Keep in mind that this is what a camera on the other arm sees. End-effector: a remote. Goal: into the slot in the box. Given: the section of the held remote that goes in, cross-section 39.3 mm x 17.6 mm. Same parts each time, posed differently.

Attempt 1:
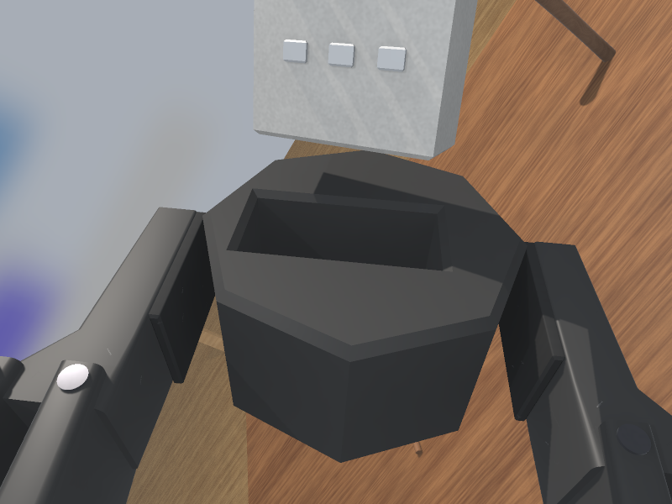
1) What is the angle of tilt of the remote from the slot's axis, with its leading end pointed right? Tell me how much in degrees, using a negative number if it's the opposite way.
-1
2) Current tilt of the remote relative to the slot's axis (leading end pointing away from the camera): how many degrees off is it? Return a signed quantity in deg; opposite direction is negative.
-18
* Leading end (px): (353, 141)
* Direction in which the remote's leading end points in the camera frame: [-0.07, 0.92, 0.38]

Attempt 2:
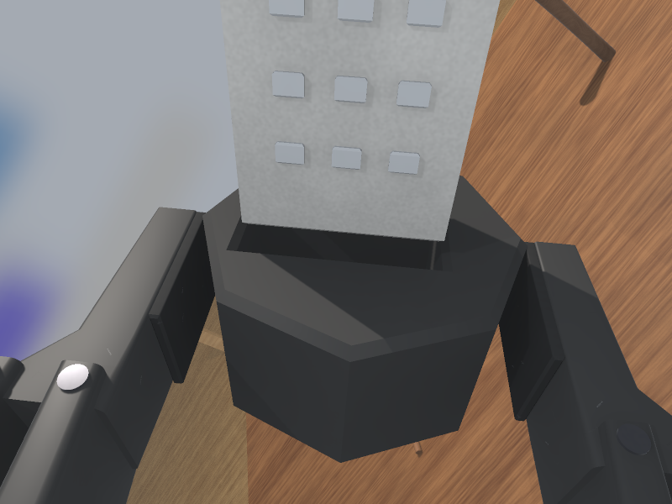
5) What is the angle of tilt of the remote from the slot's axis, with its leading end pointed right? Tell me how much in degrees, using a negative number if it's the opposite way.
0
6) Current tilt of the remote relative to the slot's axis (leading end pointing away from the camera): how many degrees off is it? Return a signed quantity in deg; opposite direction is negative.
0
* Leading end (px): (345, 209)
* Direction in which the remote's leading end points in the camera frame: [-0.04, 0.77, 0.64]

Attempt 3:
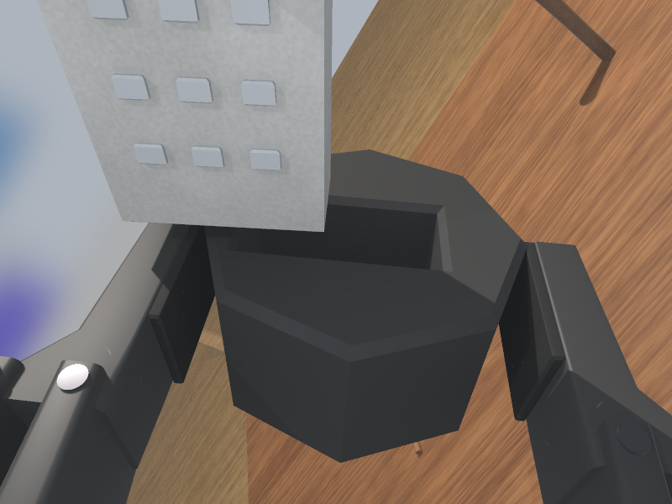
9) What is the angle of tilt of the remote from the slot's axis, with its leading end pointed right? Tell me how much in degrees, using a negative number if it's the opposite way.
2
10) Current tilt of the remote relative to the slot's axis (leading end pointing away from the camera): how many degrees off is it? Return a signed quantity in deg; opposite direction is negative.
5
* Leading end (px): (232, 201)
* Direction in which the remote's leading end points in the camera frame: [-0.02, 0.70, 0.71]
